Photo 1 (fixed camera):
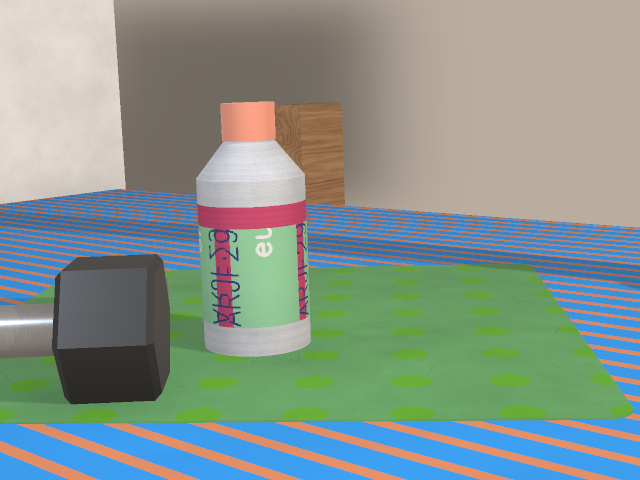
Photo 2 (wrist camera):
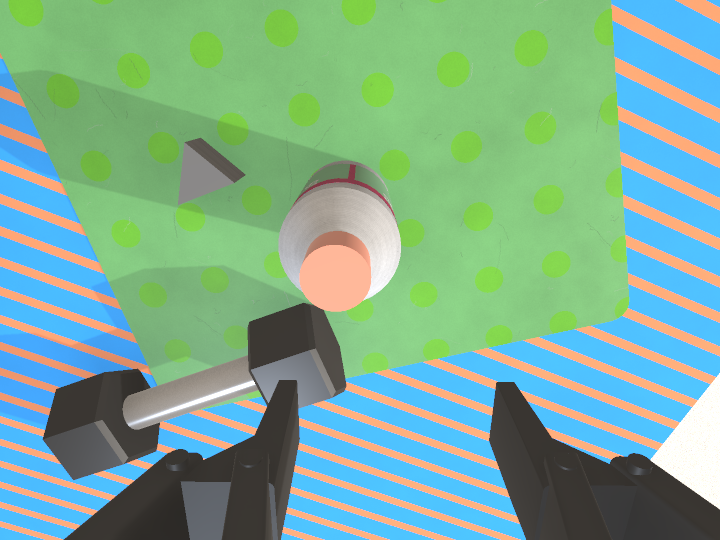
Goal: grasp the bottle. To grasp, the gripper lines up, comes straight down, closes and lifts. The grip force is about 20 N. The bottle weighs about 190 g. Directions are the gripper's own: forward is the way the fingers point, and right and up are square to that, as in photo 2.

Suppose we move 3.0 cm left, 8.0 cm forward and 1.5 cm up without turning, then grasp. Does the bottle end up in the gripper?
Yes.

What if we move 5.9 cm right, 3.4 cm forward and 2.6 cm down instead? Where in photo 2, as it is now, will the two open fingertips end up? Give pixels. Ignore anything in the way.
(473, 413) and (621, 414)

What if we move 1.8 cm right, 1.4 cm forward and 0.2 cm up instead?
(361, 375) and (538, 377)

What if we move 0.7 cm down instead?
(299, 432) and (489, 434)

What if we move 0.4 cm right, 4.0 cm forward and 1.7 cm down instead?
(324, 382) and (470, 383)

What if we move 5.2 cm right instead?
(486, 412) and (680, 414)

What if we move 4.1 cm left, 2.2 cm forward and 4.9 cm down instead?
(197, 486) and (348, 487)

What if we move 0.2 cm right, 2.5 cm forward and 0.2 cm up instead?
(314, 358) and (479, 359)
